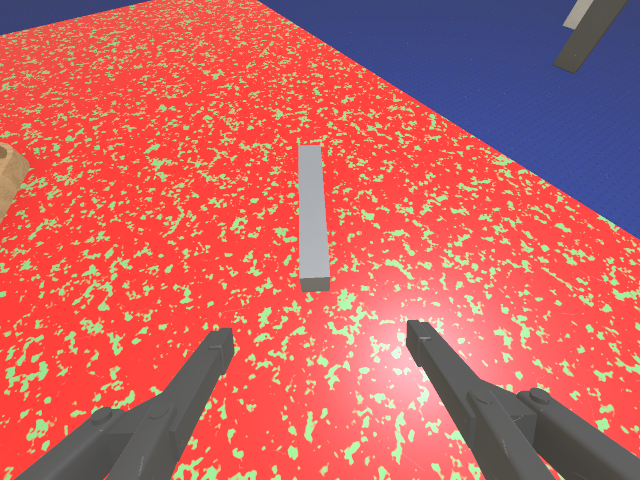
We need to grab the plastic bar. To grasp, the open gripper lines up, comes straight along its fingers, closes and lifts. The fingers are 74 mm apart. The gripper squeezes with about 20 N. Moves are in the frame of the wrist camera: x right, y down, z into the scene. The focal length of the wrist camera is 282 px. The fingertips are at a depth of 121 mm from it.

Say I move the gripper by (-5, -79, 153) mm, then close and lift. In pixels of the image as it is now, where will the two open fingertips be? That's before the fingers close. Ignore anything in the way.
(276, 202) and (352, 200)

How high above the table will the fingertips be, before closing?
11 mm

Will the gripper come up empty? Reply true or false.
false
